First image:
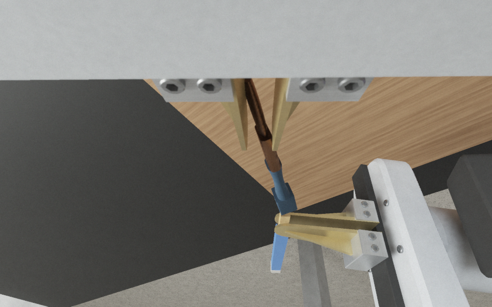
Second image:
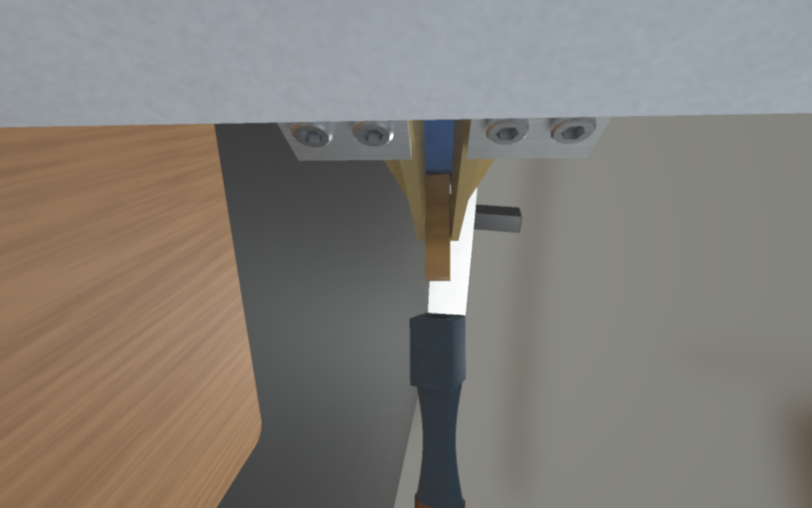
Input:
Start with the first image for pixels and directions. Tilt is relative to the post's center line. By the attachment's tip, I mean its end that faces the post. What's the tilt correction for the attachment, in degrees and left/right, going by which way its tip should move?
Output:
13.6° left
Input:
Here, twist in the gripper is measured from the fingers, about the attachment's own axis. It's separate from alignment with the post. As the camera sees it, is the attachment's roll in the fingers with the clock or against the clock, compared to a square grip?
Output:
against the clock
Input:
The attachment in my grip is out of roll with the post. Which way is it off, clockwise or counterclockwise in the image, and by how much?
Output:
Counterclockwise, by 16.8°.
